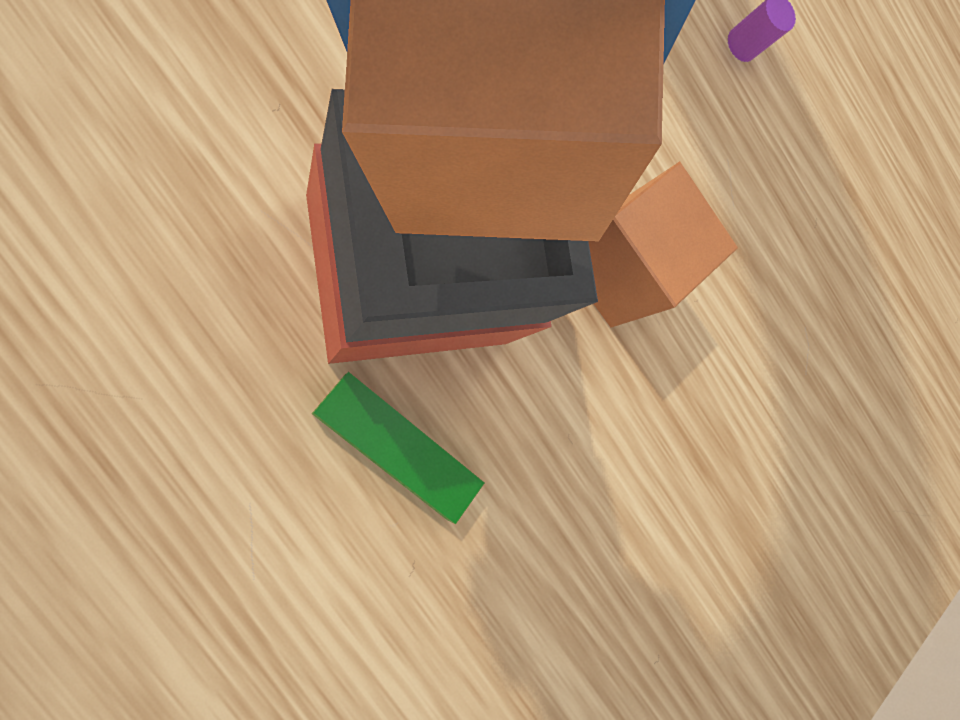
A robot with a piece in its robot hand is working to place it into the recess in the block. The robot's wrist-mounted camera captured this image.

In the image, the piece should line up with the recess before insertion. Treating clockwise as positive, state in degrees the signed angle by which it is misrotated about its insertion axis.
+11.0°
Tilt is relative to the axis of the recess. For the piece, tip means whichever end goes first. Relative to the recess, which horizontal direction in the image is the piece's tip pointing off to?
Right
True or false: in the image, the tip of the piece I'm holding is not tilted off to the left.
True
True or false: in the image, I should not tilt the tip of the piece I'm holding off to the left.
False
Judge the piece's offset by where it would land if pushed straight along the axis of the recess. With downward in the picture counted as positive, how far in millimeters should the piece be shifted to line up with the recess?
-5.3 mm
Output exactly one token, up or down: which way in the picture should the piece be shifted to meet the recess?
up
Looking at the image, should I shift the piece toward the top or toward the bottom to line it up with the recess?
Shift it toward the top of the image.
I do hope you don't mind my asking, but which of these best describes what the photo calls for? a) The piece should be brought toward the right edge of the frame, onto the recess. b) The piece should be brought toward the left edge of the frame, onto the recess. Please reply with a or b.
a
